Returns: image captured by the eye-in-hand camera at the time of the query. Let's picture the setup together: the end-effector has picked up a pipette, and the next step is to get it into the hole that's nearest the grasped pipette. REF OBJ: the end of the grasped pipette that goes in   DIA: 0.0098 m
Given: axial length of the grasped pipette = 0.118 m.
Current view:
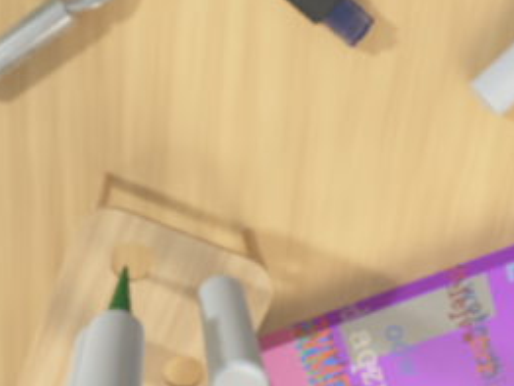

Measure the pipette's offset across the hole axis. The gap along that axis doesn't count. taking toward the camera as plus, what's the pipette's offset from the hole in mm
-2 mm
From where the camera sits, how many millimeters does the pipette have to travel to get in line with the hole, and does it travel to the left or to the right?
2 mm, to the right
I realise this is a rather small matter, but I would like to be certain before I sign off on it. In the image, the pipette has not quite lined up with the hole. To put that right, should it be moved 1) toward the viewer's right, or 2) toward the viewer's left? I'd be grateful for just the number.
1
